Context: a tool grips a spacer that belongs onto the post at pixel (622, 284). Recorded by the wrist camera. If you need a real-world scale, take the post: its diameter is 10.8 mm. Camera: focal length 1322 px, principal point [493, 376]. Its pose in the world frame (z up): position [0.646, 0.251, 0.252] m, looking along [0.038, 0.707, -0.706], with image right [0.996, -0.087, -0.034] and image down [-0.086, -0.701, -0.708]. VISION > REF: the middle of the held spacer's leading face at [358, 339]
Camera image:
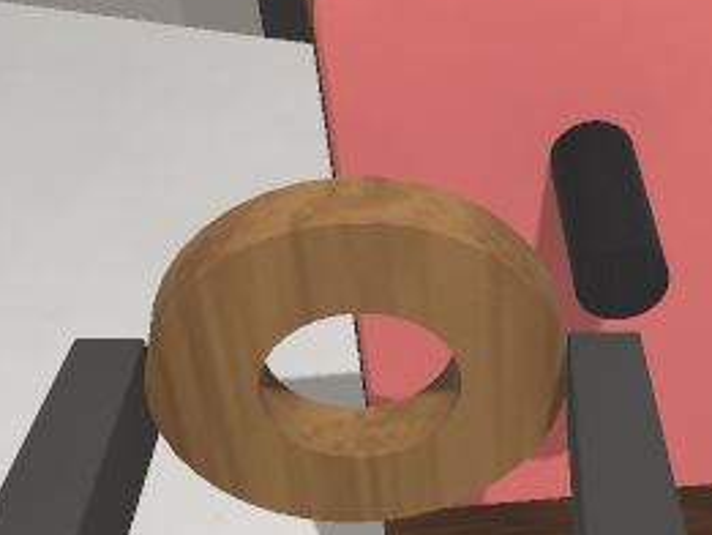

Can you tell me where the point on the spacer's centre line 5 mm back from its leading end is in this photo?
[360, 371]

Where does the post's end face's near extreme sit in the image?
[621, 247]

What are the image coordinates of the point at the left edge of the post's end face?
[574, 290]

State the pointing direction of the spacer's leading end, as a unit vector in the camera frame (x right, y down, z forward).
[-0.10, -0.70, 0.70]

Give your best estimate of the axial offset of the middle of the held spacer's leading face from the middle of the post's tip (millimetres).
4 mm

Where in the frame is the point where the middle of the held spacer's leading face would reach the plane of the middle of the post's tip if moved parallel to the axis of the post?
[358, 316]

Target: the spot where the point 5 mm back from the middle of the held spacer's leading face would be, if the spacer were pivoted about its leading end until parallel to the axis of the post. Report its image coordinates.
[359, 371]

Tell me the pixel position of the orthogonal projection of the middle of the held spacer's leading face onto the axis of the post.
[627, 306]

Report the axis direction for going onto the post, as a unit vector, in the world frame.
[0.00, 1.00, 0.00]

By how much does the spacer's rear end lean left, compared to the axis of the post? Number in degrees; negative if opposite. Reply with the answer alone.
-1

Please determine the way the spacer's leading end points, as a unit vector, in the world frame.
[-0.01, 1.00, 0.00]

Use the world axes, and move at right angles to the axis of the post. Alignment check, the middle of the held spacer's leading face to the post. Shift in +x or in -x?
+x

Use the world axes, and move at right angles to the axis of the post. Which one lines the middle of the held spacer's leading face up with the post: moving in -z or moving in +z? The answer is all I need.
+z
